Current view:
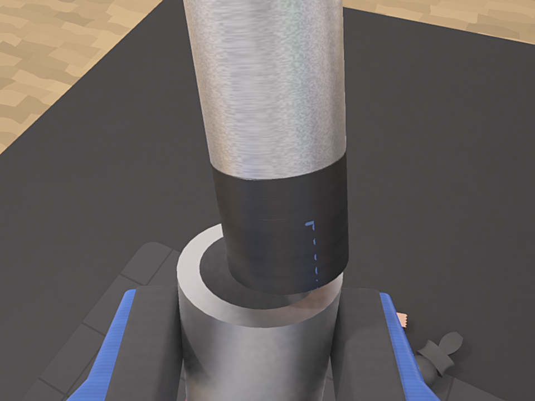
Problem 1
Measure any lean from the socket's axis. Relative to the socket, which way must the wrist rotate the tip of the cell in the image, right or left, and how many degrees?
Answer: Left, 8.5 degrees
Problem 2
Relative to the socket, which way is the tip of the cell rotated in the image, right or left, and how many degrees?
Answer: Right, 8.5 degrees
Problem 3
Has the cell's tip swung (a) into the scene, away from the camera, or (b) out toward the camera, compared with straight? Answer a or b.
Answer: b
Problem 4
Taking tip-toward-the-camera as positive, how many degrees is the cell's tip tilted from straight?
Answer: 4.4 degrees
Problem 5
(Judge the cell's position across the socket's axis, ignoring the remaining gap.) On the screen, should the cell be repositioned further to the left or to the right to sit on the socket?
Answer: It should be repositioned further to the left.
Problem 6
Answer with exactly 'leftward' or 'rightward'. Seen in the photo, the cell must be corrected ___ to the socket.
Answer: leftward
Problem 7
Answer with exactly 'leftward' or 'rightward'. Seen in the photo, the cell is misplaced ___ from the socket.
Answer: rightward
